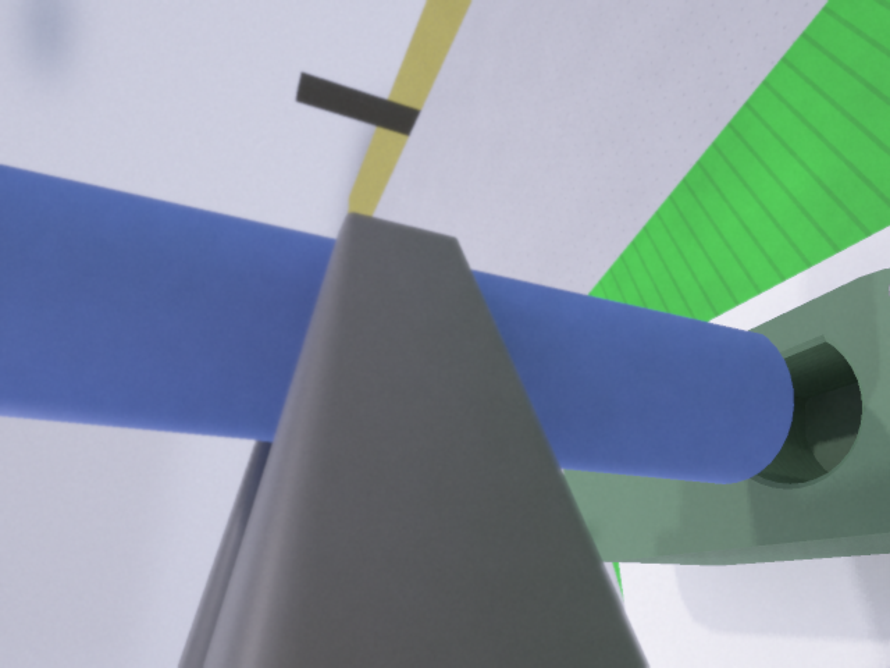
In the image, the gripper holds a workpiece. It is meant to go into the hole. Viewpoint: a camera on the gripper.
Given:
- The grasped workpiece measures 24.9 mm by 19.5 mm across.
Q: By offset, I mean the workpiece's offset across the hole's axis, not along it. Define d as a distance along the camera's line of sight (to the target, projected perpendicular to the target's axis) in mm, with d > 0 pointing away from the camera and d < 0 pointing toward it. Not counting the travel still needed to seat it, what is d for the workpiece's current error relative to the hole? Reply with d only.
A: -4.7

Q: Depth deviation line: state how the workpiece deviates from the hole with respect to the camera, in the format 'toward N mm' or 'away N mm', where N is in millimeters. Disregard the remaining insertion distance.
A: toward 4.7 mm

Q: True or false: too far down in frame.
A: True

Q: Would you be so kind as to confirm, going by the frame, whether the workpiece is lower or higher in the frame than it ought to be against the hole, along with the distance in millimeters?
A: Lower, 1.1 mm

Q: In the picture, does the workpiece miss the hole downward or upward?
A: It misses downward in the picture.
